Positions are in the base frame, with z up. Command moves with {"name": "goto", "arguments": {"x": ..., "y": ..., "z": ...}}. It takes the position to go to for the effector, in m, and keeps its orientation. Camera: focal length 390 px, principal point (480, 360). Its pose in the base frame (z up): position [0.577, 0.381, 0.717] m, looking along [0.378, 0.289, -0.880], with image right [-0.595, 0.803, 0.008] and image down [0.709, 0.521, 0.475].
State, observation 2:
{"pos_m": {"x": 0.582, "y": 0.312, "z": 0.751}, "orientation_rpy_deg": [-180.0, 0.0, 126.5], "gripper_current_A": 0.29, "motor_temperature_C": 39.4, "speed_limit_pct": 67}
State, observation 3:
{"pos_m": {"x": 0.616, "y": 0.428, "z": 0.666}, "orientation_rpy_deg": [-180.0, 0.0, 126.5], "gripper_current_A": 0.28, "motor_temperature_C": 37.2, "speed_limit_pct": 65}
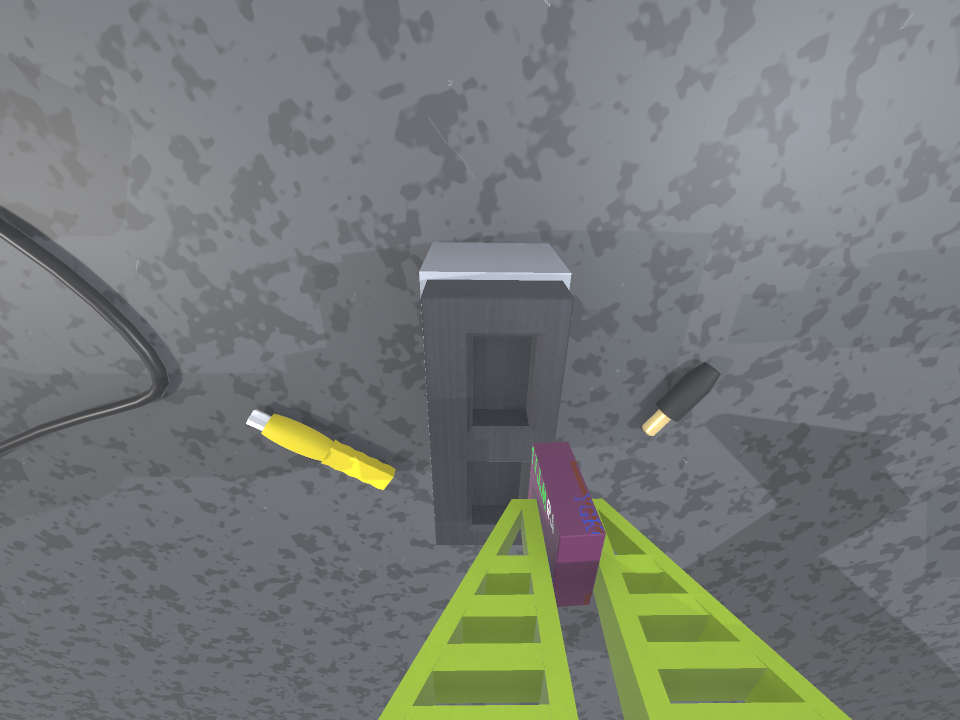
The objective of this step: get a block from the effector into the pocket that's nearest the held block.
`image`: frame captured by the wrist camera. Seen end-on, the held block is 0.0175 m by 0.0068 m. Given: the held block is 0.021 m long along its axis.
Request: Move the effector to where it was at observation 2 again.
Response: {"name": "goto", "arguments": {"x": 0.582, "y": 0.312, "z": 0.751}}

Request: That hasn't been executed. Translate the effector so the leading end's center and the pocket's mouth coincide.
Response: {"name": "goto", "arguments": {"x": 0.614, "y": 0.417, "z": 0.646}}
